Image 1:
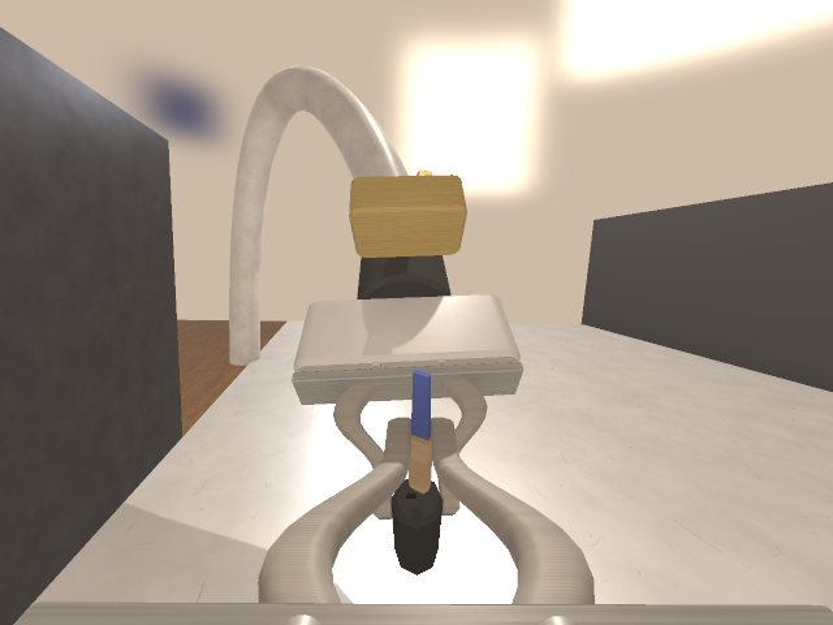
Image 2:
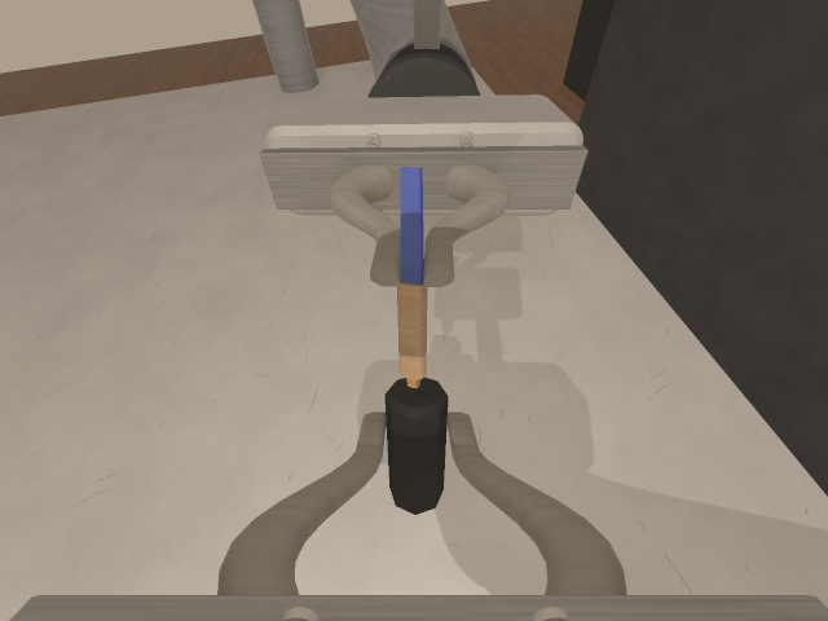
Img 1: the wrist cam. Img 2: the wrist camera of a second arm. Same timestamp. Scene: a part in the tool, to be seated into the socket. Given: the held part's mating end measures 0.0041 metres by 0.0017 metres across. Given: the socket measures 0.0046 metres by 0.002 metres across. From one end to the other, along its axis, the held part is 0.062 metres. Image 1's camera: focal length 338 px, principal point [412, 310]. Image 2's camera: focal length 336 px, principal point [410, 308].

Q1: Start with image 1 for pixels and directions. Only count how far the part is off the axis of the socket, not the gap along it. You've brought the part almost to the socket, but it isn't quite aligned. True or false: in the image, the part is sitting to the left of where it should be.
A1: False
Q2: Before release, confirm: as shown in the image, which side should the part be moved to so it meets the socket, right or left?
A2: Left
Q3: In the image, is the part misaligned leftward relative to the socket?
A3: No
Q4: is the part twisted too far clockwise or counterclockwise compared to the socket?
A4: clockwise
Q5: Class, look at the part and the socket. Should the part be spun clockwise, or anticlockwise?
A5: anticlockwise
